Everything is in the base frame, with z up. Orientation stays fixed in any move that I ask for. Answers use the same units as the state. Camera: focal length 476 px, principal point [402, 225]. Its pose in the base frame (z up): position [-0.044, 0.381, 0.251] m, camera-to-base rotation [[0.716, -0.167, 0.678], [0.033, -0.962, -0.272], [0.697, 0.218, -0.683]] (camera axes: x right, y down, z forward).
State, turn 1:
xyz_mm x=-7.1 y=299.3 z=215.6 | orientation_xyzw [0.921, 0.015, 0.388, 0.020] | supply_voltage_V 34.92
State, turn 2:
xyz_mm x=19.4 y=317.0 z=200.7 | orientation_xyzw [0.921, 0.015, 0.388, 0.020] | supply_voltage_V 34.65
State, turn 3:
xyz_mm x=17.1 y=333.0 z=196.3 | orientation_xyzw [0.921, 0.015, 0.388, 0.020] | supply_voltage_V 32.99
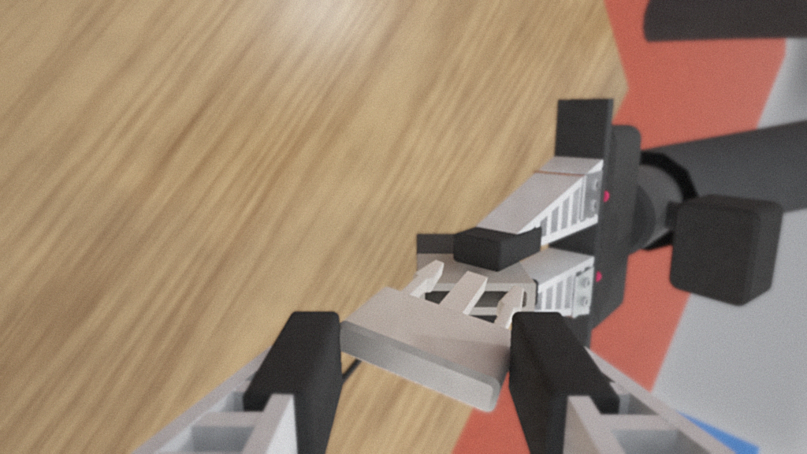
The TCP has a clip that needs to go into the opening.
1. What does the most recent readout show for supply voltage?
32.99 V
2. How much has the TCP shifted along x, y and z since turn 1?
x=24.2 y=33.7 z=-19.3
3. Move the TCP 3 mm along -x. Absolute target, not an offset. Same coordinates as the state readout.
x=14.1 y=333.0 z=196.3
